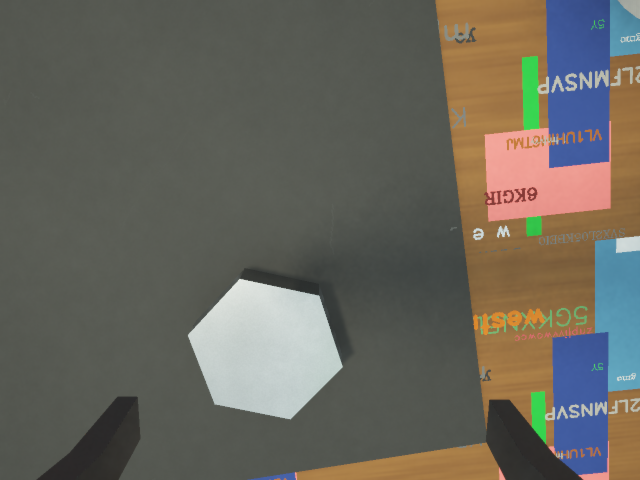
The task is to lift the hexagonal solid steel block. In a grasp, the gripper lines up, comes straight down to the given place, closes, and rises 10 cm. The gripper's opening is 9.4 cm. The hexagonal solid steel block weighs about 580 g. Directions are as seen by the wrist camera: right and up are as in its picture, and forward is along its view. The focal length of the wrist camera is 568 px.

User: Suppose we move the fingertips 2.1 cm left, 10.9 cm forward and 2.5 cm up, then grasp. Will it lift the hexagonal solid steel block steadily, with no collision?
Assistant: No

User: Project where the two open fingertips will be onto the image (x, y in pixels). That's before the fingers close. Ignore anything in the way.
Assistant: [169, 289] and [372, 291]
